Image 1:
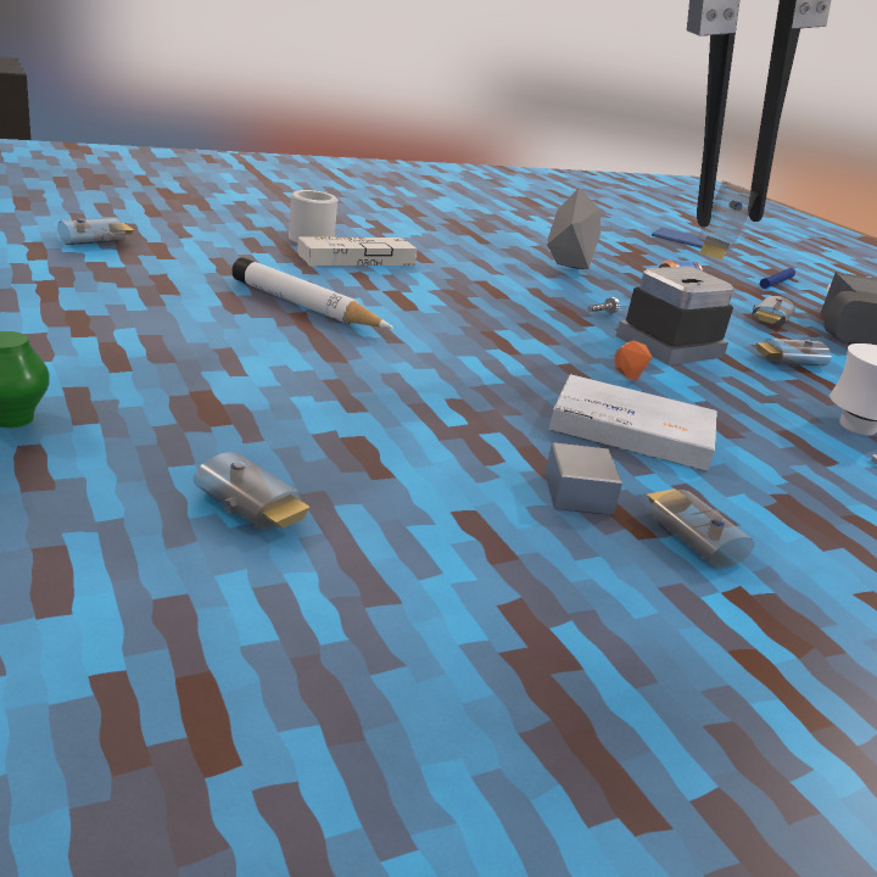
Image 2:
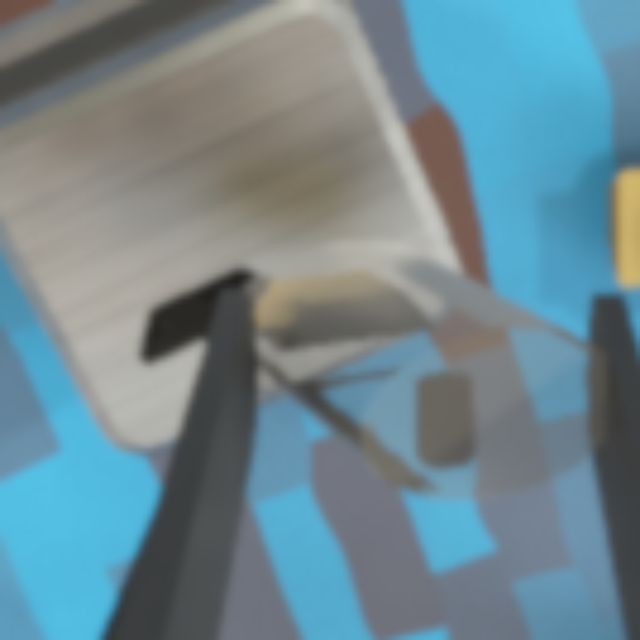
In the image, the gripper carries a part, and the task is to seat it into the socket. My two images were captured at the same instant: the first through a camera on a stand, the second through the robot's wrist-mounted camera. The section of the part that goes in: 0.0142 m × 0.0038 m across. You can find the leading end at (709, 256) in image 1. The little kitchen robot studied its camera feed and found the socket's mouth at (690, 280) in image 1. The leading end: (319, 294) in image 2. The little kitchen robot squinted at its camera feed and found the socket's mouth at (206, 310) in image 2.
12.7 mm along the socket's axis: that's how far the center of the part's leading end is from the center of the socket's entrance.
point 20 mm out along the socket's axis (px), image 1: (701, 243)
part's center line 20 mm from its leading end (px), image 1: (725, 219)
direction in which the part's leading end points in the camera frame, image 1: [-0.32, 0.88, 0.35]
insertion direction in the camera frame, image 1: [-0.14, 0.88, 0.46]
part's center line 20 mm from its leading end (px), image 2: (404, 352)
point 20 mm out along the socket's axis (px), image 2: (226, 385)
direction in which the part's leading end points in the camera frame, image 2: [-0.40, -0.27, 0.88]
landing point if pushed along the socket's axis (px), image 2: (300, 253)
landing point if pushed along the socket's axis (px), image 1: (702, 279)

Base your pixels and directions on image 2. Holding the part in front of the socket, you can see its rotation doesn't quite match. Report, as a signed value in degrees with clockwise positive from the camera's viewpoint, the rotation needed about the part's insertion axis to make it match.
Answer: -23 degrees

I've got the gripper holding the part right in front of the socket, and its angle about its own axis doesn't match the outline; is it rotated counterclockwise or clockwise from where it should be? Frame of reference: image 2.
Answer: It's rotated 23° clockwise from where it should be.

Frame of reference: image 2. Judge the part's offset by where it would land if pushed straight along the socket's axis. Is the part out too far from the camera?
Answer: No

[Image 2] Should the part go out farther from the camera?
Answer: Yes

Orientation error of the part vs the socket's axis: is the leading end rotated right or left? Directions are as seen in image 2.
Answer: left

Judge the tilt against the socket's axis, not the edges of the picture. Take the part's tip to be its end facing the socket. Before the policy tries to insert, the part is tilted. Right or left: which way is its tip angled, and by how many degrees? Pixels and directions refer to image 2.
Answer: Left, 12 degrees

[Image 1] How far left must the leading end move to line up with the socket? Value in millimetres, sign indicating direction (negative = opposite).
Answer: 5.6

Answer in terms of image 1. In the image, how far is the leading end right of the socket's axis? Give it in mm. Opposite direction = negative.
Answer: 5.6
